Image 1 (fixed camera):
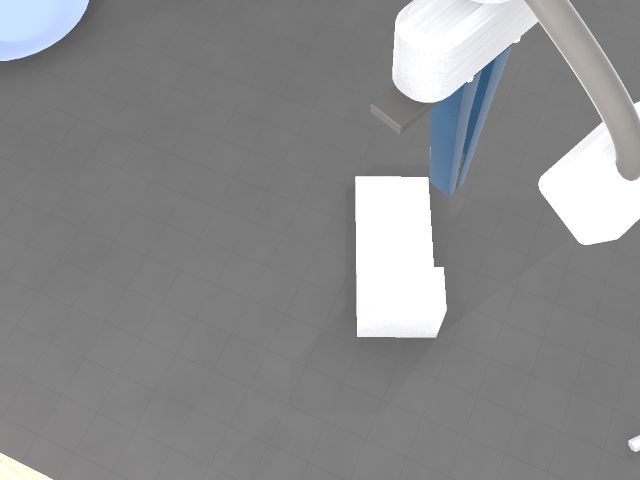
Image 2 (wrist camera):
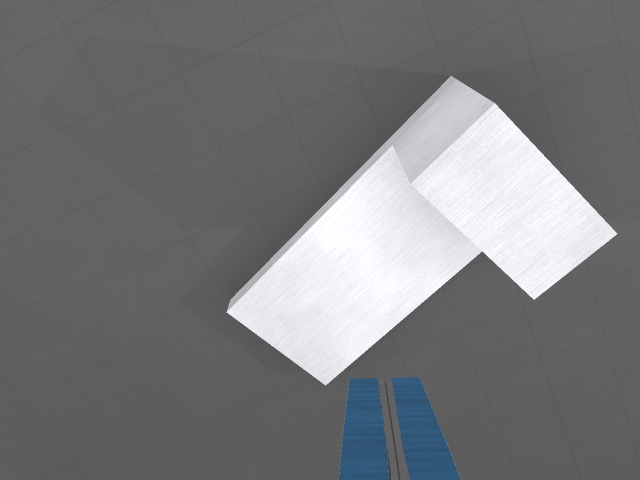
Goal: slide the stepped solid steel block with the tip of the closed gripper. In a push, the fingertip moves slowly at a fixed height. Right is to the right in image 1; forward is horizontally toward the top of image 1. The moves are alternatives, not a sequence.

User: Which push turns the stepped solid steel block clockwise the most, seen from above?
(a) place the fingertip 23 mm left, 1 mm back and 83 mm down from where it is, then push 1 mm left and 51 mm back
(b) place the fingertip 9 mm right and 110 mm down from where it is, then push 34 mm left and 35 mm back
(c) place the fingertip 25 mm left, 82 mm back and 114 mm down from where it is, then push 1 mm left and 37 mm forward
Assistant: (b)

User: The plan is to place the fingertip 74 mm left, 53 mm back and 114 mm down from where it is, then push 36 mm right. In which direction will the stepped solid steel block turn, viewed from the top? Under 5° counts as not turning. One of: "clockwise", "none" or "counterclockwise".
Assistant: counterclockwise

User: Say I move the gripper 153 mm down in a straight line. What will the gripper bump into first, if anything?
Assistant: The stepped solid steel block

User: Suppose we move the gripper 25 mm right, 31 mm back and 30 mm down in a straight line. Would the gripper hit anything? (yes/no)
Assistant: no

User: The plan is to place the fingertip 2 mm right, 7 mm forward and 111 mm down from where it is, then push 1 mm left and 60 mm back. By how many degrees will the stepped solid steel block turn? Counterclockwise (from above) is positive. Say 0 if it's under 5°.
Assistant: -34

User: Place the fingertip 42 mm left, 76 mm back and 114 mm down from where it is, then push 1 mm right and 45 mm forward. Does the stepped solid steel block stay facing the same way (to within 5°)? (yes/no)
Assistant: no
